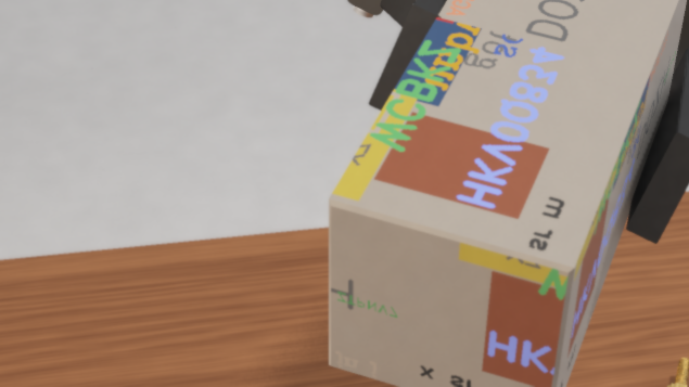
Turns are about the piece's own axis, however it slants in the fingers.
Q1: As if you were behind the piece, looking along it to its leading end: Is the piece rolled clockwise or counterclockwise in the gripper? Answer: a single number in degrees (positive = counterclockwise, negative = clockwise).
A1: -15
